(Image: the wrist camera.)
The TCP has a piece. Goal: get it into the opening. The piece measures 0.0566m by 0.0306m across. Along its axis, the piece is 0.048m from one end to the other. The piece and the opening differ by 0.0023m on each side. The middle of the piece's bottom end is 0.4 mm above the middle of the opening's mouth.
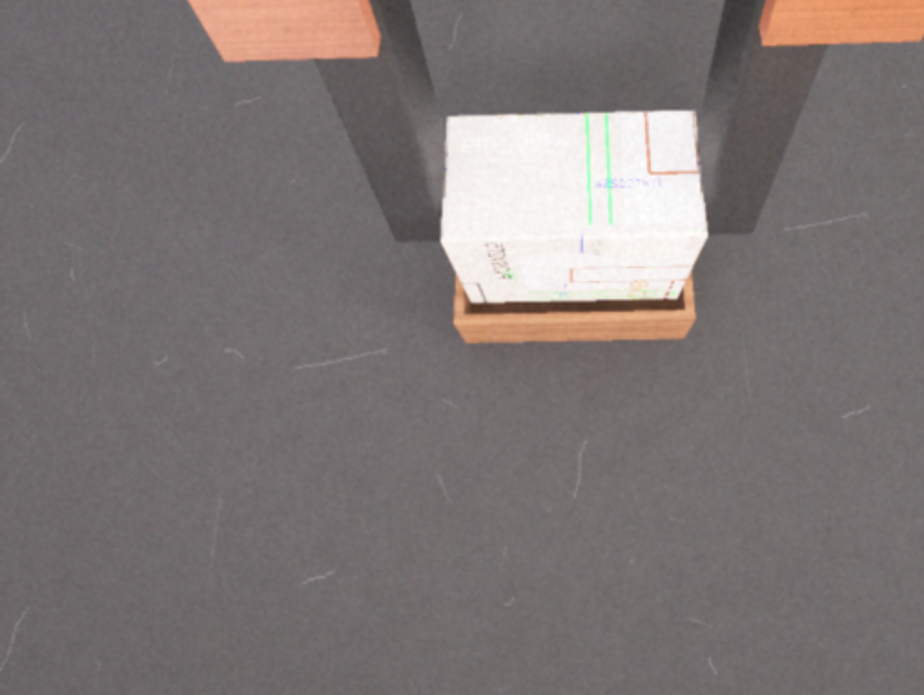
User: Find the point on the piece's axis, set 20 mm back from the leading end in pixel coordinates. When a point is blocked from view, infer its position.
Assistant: (572, 221)

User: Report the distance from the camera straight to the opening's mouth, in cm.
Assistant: 19.8 cm

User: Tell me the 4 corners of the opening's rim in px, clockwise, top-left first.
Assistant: (467, 199), (675, 194), (685, 310), (463, 315)

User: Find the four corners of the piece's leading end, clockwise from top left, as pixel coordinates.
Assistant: (477, 203), (666, 199), (673, 296), (474, 300)

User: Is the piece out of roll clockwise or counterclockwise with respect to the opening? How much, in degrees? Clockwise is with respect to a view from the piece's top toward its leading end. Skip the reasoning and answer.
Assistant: 0 degrees

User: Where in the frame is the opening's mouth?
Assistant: (572, 252)

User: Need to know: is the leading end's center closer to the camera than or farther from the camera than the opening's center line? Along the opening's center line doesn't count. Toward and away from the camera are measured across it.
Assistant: farther

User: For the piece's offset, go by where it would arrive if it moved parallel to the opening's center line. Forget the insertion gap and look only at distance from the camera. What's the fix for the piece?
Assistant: Move it toward the camera.

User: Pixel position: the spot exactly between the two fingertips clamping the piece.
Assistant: (572, 202)

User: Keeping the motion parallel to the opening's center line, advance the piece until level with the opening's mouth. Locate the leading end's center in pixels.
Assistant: (572, 249)

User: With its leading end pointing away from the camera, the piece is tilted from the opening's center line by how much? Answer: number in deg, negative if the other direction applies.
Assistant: 1

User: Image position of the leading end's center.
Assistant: (572, 248)

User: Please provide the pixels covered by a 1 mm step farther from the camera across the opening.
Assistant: 3.3

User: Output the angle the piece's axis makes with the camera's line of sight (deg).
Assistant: 20

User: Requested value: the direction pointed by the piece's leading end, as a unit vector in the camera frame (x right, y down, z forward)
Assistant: [0.02, 0.35, 0.94]

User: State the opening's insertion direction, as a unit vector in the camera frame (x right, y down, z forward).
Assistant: [0.02, 0.36, 0.93]
